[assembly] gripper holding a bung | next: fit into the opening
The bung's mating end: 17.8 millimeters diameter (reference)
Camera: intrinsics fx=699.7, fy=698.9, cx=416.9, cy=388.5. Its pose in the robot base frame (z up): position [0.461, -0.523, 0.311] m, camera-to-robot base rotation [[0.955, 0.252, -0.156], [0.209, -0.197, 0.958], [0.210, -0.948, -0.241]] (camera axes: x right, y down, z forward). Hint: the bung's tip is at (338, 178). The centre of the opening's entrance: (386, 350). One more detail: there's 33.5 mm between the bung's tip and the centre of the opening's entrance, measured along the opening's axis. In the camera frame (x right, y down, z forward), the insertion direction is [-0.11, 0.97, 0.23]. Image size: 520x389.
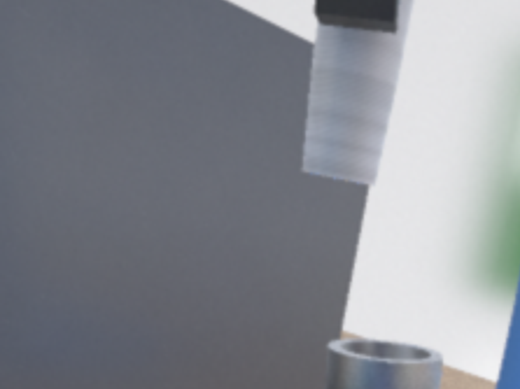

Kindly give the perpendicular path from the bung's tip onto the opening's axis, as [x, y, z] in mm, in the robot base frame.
[16.7, -10.8, 1.6]
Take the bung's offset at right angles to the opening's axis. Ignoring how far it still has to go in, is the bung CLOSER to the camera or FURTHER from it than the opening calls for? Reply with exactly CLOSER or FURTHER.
FURTHER
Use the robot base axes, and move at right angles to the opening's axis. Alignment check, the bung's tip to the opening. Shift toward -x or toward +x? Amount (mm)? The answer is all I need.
17 mm +x
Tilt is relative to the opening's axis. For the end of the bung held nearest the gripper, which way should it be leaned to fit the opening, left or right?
left
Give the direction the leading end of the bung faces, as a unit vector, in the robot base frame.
[0.02, 0.02, -1.00]
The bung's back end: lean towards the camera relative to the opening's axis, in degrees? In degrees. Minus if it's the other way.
2
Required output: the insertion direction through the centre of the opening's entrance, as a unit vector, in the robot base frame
[0.10, 0.01, -0.99]
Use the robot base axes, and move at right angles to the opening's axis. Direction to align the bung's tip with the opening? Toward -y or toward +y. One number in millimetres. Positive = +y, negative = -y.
-11
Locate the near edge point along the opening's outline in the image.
(387, 359)
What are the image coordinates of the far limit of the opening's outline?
(384, 342)
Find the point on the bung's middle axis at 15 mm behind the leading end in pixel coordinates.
(350, 105)
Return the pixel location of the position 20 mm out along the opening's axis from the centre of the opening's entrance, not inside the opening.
(396, 252)
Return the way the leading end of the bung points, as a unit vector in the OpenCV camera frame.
[-0.19, 0.95, 0.26]
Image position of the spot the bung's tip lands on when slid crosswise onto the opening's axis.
(403, 182)
